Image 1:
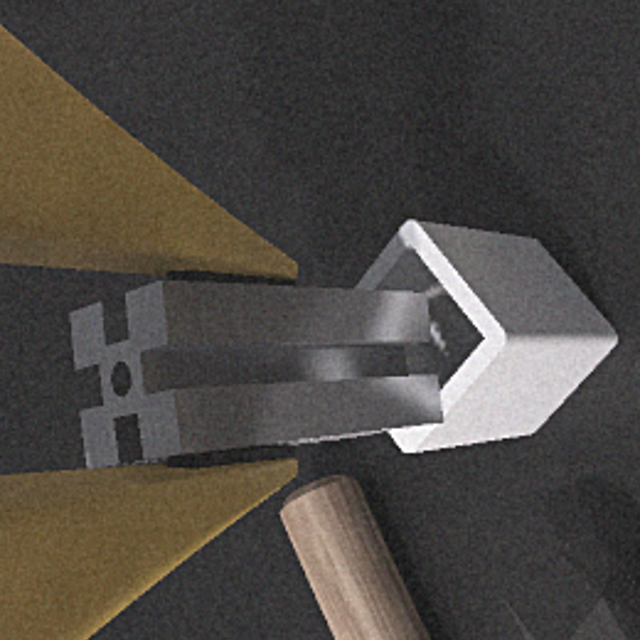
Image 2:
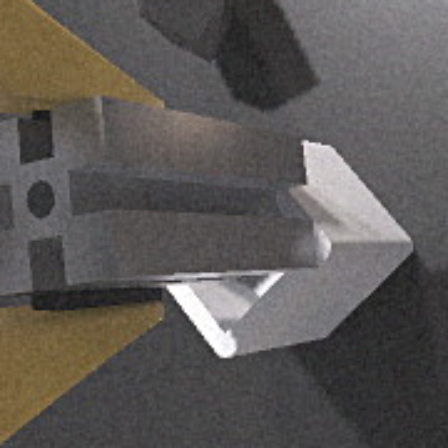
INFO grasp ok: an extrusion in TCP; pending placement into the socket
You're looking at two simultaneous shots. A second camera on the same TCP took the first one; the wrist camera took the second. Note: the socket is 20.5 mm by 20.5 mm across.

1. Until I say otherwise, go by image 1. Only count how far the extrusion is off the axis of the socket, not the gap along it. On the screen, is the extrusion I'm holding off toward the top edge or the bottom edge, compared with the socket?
bottom
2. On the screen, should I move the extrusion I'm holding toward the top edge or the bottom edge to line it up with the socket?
top
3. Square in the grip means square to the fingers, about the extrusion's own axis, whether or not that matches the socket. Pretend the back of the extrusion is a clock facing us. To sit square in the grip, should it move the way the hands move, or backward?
It should move the way the hands move, 9°.
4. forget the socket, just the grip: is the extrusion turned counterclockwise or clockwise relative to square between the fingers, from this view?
counterclockwise
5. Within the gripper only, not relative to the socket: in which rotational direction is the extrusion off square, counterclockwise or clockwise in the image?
Counterclockwise
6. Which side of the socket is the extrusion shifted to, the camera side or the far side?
The far side, 4.7 mm.
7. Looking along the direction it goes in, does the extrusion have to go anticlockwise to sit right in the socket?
Yes
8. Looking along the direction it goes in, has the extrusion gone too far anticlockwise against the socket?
No
